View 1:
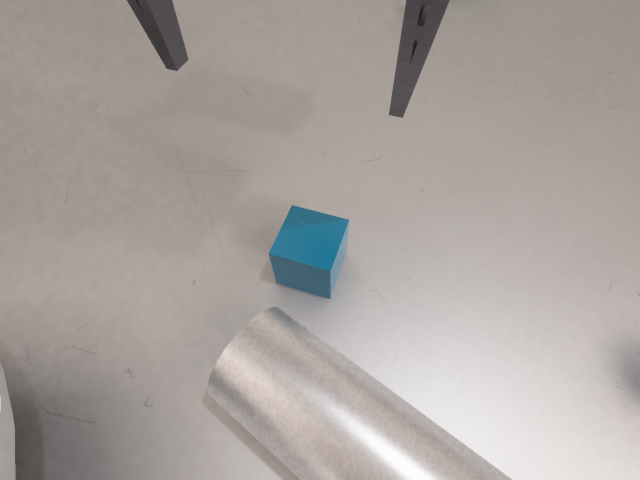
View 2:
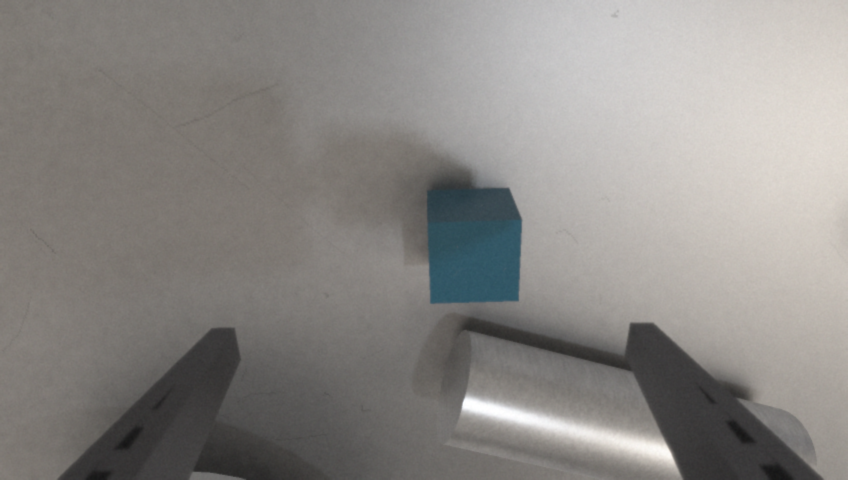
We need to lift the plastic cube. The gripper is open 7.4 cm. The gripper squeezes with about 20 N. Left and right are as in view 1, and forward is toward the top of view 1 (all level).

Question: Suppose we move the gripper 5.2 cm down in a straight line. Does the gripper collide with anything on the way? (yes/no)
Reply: no
